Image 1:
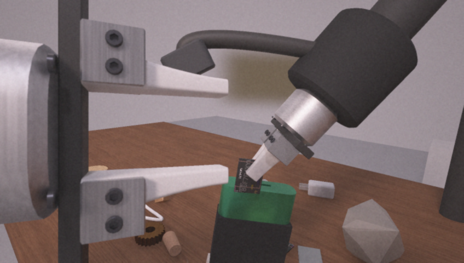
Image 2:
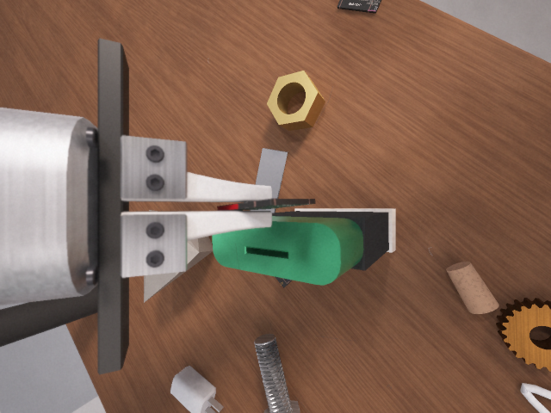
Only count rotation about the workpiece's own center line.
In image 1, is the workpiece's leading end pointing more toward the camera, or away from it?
Away

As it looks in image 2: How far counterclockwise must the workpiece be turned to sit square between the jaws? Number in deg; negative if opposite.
-6
